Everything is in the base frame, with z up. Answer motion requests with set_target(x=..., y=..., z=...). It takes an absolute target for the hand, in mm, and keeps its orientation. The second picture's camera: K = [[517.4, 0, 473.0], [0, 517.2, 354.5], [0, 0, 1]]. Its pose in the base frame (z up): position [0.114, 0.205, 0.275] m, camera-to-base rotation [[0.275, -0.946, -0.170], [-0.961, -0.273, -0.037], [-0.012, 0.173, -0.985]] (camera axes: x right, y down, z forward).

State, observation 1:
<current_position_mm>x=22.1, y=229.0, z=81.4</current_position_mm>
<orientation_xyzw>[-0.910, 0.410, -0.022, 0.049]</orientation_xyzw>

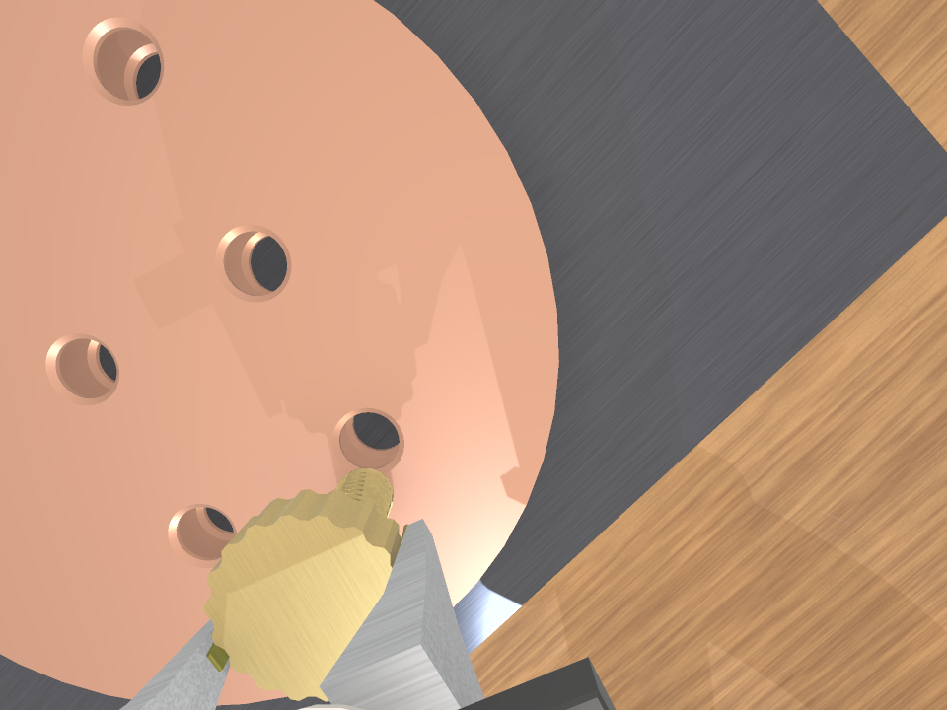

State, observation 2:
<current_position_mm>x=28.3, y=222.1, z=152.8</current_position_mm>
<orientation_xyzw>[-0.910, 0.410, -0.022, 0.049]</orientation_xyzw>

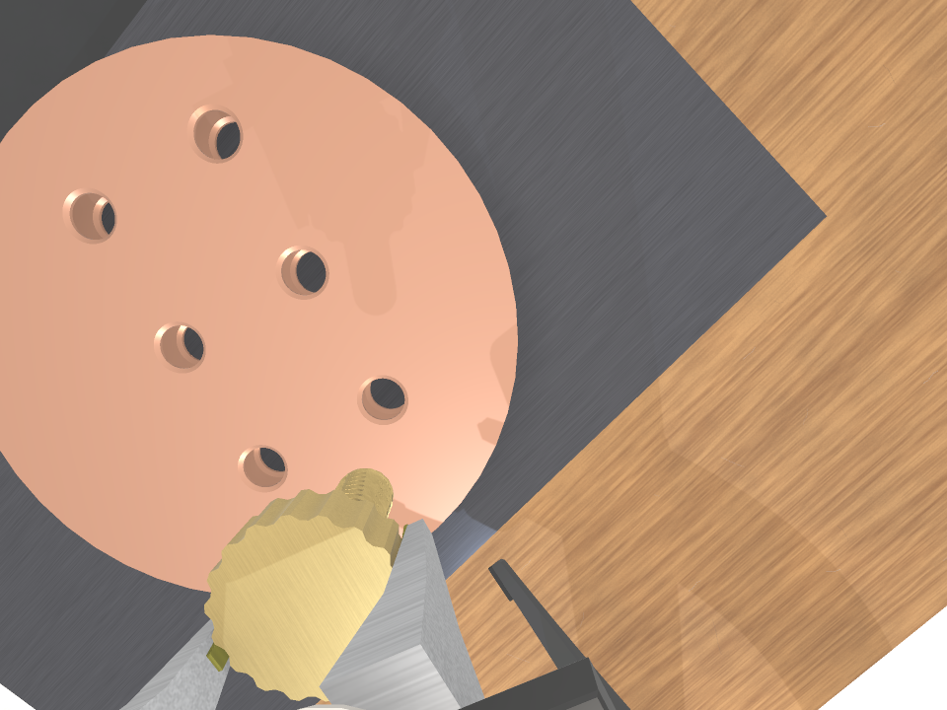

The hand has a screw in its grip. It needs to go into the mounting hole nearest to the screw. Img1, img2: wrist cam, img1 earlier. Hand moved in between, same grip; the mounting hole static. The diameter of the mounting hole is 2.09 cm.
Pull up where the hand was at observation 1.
x=22.1, y=229.0, z=81.4
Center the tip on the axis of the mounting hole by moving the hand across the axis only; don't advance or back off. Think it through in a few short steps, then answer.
Now at x=28.3, y=222.1, z=152.8
Move by x=11.5, y=10.8, z=0.0
x: 28.3 + 11.5 = 39.8
y: 222.1 + 10.8 = 232.9
z: 152.8 + 0.0 = 152.8
=> set_target(x=39.8, y=232.9, z=152.8)
